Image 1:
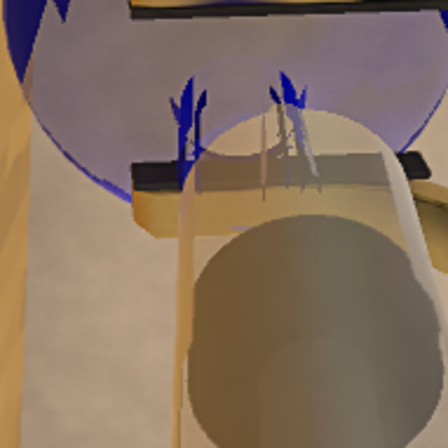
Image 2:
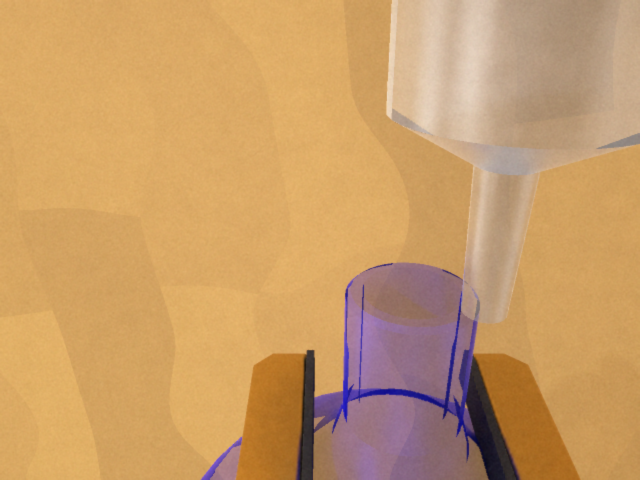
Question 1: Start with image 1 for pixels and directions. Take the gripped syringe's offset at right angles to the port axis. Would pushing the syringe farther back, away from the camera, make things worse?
No

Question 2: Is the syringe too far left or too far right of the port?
right
